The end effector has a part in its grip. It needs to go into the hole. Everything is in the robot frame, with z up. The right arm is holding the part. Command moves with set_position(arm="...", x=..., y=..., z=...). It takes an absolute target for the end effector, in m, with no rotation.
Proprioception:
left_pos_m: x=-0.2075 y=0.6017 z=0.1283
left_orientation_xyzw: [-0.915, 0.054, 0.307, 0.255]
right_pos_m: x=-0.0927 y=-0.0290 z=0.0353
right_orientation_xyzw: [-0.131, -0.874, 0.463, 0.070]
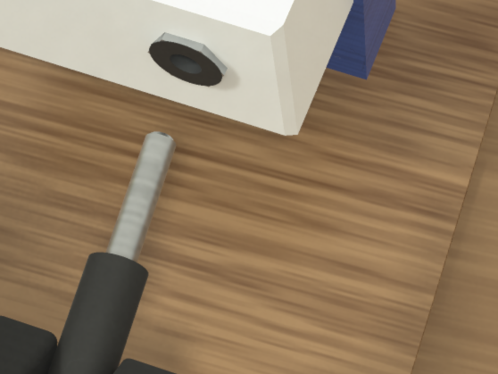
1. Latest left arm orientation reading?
[-0.915, 0.054, 0.307, 0.255]
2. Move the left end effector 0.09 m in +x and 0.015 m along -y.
set_position(arm="left", x=-0.1175, y=0.5867, z=0.1283)
